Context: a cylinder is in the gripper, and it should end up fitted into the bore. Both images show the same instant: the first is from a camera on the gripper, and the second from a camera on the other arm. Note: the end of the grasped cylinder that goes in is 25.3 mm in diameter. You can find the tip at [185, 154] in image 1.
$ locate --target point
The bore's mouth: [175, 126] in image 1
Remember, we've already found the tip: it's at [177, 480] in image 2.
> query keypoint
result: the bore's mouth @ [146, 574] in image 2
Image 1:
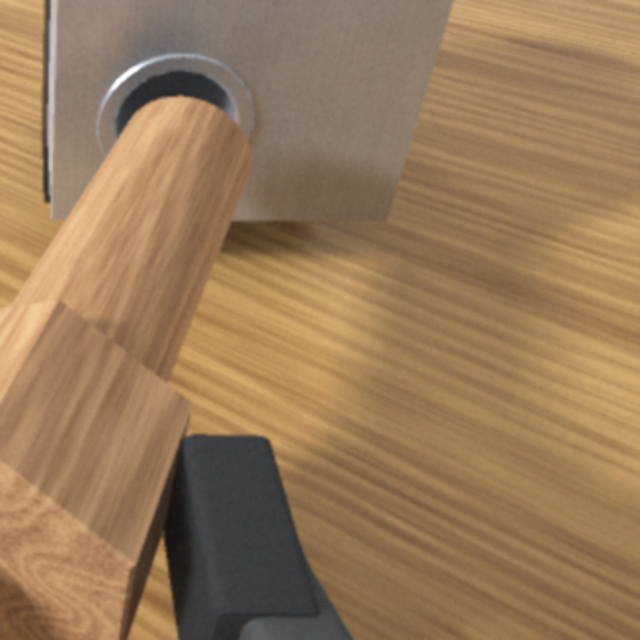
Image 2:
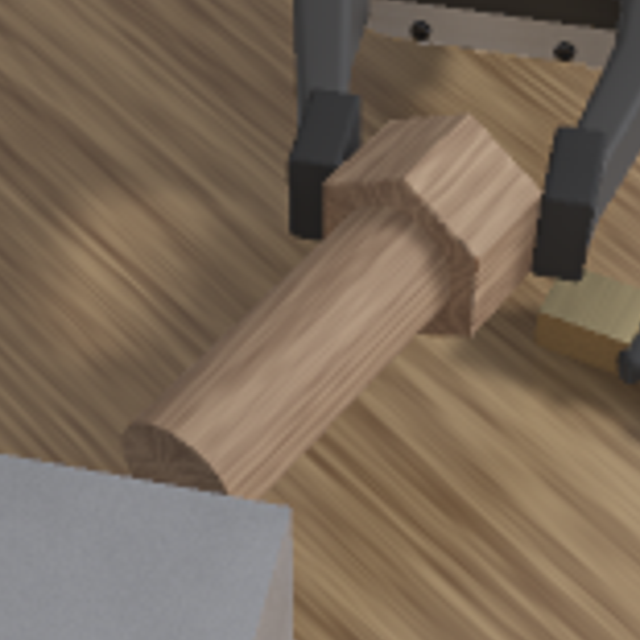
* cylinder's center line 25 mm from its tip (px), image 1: [147, 227]
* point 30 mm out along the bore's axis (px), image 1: [198, 207]
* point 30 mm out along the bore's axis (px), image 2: [191, 438]
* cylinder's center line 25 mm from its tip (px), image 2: [263, 394]
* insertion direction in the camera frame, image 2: [-0.20, 0.82, -0.53]
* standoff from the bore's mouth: 18 mm
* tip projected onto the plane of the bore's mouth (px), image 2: [149, 562]
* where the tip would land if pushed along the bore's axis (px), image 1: [172, 110]
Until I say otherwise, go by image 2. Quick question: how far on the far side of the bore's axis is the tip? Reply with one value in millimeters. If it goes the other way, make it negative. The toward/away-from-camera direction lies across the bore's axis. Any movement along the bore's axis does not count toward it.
-4
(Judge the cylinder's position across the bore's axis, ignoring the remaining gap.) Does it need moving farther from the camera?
Yes.
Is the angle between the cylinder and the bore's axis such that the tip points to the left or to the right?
left
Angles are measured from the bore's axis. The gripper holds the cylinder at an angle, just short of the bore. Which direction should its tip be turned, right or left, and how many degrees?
Right, 23 degrees
